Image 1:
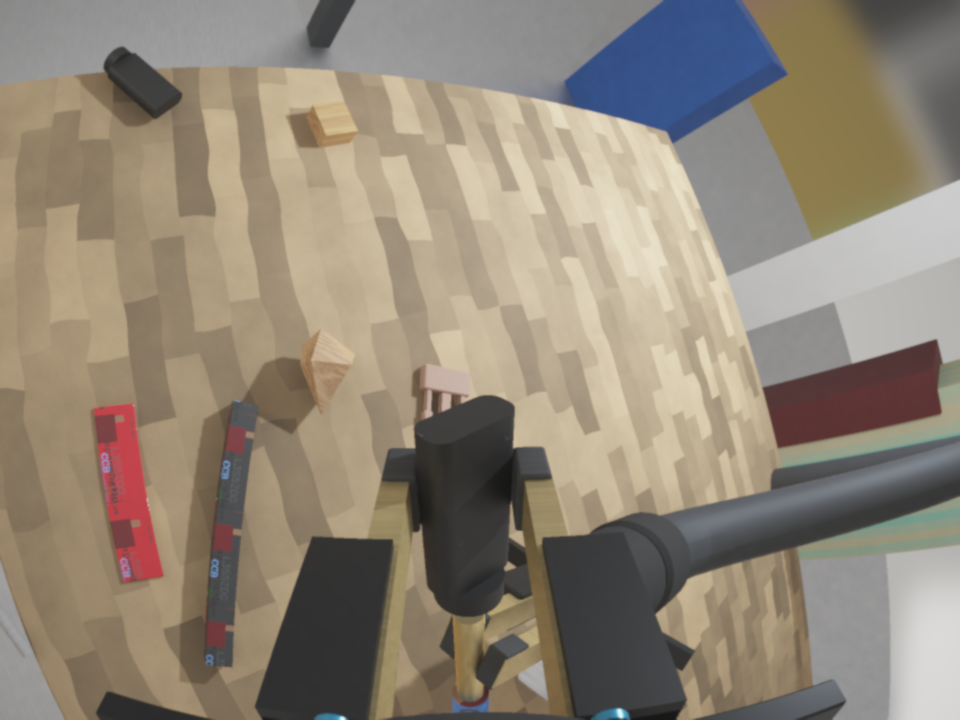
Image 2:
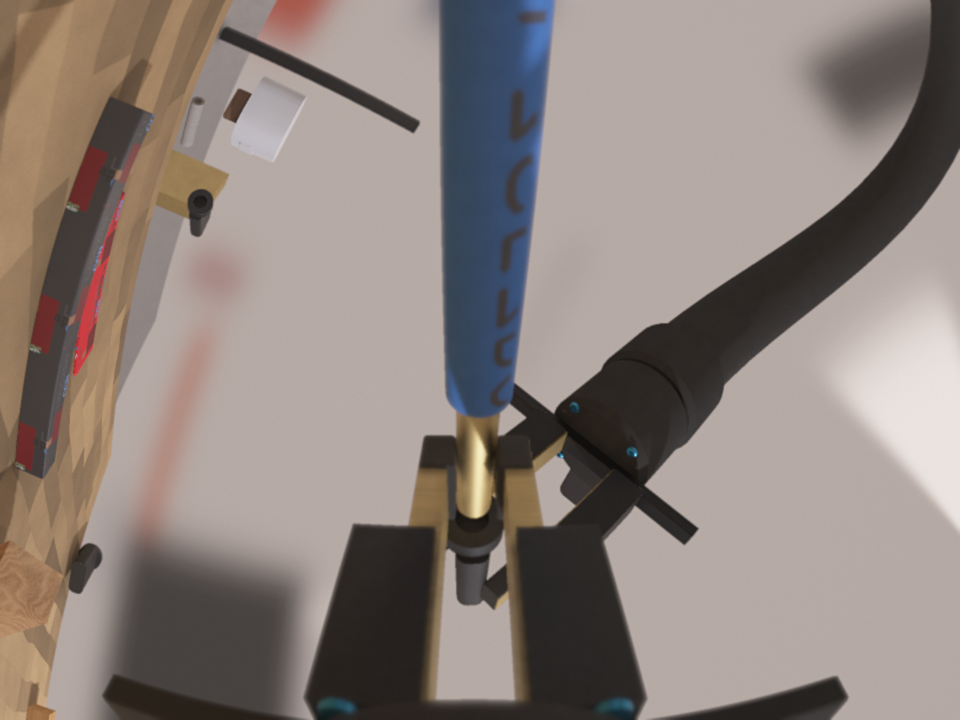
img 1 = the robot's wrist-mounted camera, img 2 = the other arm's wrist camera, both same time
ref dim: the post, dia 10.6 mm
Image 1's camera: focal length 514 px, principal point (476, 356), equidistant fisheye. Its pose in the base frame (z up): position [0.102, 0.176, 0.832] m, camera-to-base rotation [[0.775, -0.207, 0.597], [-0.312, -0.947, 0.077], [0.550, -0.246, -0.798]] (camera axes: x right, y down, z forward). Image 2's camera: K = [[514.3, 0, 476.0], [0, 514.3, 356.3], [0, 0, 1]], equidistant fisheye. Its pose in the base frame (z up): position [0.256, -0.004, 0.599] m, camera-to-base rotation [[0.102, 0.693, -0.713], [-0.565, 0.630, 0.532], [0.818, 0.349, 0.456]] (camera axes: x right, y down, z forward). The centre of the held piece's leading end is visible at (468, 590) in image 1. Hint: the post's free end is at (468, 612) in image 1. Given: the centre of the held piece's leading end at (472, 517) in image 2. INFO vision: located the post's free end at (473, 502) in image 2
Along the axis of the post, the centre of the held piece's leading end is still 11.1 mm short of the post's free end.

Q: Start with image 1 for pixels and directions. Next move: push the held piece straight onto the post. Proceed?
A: Yes. It's lined up and straight, so guide it straight on.
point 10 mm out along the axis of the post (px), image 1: (468, 593)
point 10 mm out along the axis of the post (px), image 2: (472, 515)
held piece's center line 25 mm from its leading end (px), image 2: (470, 545)
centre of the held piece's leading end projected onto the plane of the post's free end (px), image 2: (472, 503)
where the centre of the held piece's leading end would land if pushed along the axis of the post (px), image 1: (468, 611)
